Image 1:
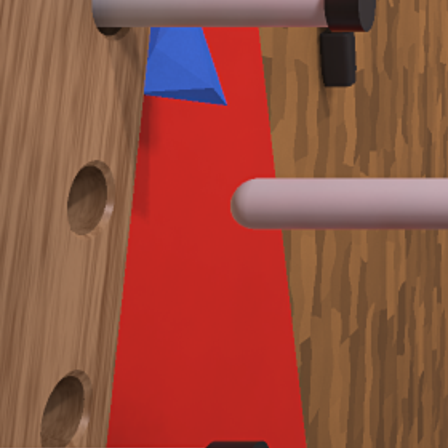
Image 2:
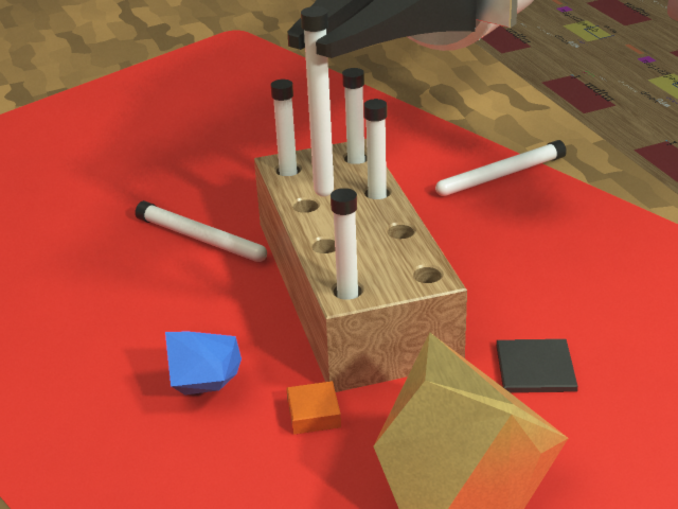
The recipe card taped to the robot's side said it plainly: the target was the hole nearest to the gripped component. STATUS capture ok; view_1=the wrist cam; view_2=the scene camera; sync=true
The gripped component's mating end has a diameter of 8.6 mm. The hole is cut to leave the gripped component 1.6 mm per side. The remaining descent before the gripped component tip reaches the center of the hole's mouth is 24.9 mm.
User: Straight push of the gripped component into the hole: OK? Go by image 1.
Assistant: Yes. It's lined up and straight, so slide it straight in.
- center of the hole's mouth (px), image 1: (92,200)
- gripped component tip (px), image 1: (233,203)
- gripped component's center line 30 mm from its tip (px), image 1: (406,204)
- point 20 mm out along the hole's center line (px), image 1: (207,200)
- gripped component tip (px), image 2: (324,195)
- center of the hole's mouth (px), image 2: (325,244)
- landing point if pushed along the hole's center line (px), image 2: (326,243)
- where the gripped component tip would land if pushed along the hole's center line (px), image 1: (88,203)
